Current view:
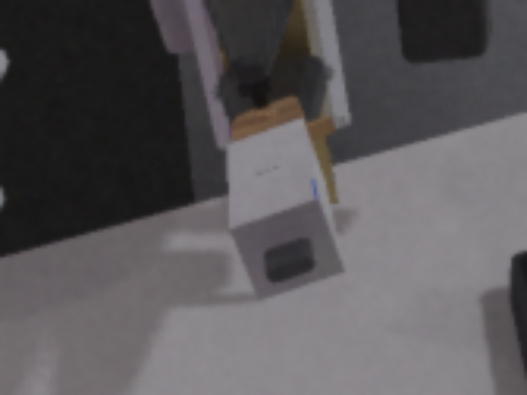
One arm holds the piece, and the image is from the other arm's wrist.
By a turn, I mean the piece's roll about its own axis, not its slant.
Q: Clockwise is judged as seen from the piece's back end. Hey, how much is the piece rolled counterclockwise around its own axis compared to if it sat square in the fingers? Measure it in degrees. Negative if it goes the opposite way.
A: -9
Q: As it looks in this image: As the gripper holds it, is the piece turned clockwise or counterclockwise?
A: Counterclockwise
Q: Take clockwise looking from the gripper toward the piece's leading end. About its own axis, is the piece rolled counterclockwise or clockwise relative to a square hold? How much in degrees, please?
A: Clockwise, 9°
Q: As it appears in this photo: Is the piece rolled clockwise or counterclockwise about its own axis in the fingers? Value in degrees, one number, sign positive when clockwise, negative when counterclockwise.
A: -9
